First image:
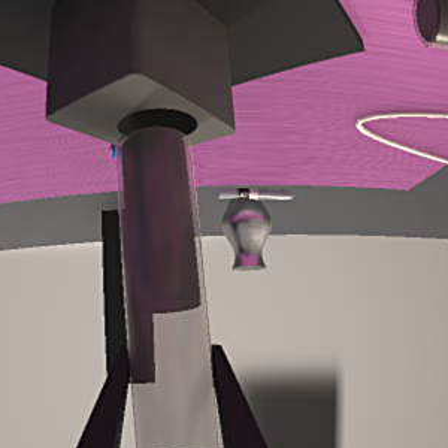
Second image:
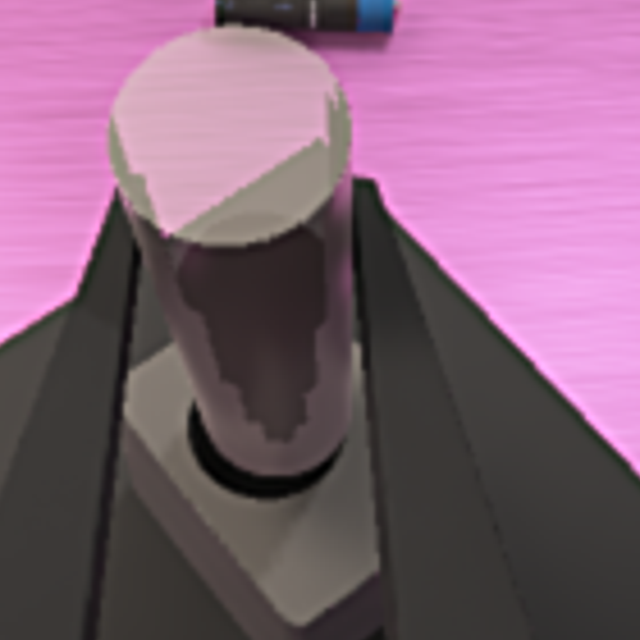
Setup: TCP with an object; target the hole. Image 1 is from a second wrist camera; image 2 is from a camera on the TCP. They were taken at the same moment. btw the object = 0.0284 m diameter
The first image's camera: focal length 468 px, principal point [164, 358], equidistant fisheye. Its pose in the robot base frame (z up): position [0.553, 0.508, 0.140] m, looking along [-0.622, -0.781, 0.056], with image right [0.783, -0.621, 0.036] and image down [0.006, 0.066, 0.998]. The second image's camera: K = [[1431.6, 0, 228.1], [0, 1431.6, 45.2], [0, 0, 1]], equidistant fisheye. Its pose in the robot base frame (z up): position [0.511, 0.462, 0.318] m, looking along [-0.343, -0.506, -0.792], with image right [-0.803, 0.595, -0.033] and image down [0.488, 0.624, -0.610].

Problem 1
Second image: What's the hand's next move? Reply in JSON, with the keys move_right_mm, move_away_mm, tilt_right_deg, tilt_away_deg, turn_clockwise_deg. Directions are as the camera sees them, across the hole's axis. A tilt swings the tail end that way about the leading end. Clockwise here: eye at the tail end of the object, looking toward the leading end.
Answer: {"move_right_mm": -2.2, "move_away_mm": -1.4, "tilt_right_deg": 3, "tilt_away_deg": 7, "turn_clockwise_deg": 0}
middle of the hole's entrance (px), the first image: [157, 126]
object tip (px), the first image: [152, 144]
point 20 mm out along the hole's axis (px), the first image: [159, 173]
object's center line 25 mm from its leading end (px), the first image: [157, 202]
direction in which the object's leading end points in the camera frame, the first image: [-0.08, -0.99, 0.07]
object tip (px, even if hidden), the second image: [277, 404]
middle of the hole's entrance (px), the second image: [266, 425]
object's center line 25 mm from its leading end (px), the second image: [270, 365]
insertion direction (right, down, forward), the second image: [0.03, 0.61, 0.79]
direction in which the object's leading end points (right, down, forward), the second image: [0.08, 0.50, 0.86]
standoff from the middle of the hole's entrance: 7 mm
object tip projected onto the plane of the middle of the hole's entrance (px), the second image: [277, 419]
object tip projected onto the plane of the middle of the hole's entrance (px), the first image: [152, 128]
